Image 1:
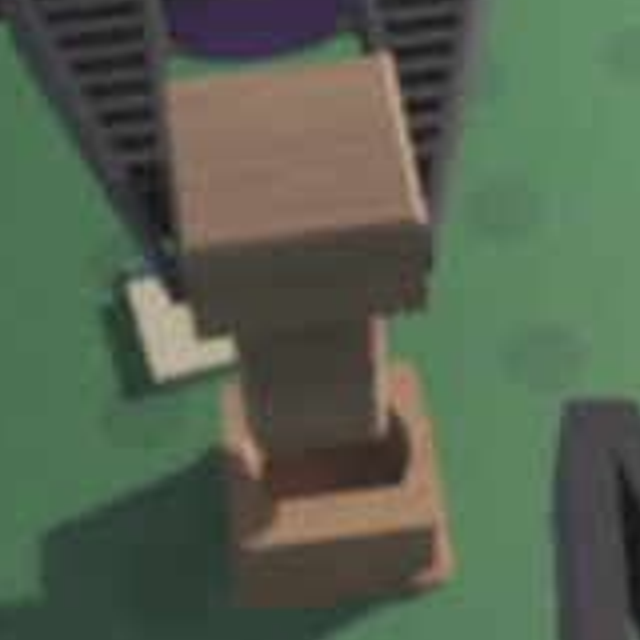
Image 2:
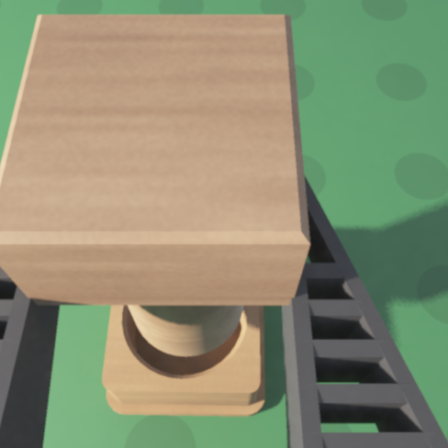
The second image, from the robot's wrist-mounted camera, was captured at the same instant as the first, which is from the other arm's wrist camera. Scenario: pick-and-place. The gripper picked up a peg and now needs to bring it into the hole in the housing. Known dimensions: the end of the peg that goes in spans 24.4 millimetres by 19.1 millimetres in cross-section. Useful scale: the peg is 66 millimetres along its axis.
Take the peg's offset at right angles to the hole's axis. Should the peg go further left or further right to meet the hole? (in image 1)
right
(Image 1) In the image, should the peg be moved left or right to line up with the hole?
Right
